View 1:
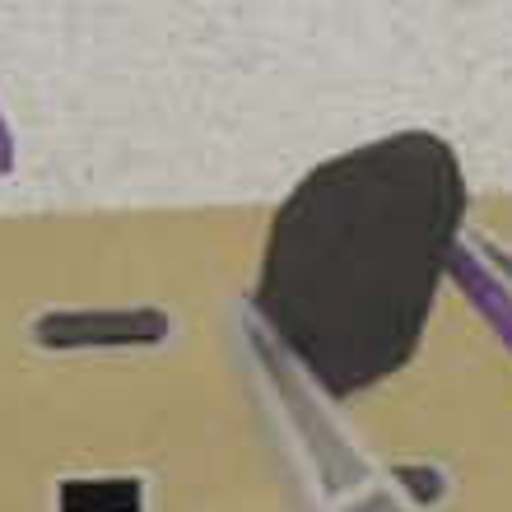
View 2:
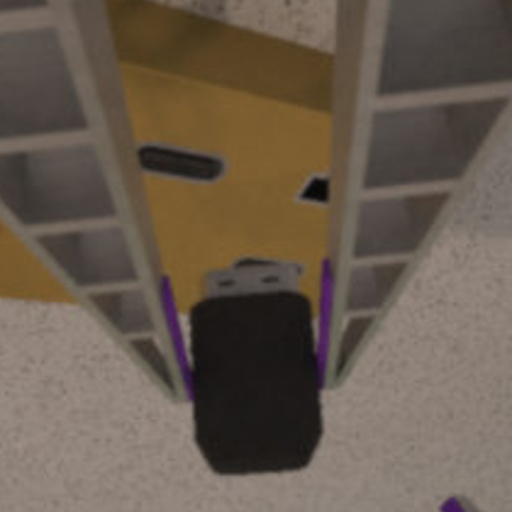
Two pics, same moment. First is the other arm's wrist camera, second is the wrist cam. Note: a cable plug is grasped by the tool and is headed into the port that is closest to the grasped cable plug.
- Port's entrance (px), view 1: (371, 487)
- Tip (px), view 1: (317, 398)
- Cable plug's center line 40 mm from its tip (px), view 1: (378, 186)
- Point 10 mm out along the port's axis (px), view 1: (374, 454)
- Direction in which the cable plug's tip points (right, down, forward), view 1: [-0.16, 0.59, 0.80]
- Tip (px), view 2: (247, 275)
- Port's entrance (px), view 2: (178, 163)
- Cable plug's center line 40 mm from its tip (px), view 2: (259, 454)
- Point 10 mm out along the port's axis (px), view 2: (188, 201)
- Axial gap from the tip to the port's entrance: 29.2 mm
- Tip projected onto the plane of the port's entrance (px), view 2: (217, 163)
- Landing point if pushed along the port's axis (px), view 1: (314, 502)

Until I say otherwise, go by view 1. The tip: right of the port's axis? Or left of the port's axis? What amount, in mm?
Left, 8.0 mm

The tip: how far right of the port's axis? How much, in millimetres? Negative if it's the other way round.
-8.0

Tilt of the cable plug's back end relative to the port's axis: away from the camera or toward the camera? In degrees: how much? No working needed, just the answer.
Away, 5.6°

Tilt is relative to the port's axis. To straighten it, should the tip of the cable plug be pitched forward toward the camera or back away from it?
The tip should be pitched back away from the camera.

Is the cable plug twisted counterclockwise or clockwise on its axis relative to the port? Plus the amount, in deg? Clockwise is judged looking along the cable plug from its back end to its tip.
Counterclockwise, 30.7°

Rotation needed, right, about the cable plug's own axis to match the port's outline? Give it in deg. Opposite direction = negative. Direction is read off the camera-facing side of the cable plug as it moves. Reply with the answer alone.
-30.7

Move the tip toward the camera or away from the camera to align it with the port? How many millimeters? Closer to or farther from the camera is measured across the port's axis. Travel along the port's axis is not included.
Away, 3.1 mm
